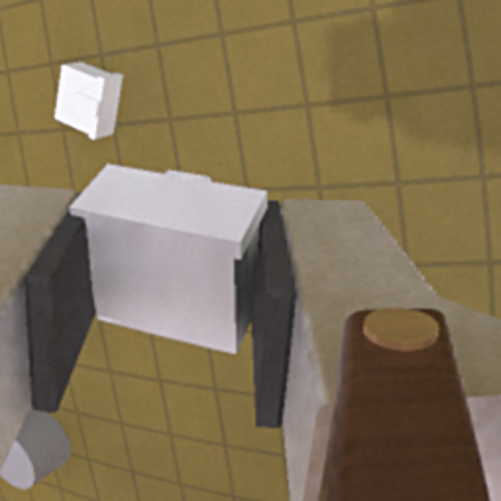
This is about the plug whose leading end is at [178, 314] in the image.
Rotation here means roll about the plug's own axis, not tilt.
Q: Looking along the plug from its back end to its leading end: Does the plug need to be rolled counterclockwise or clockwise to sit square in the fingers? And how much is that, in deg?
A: Counterclockwise, 18°
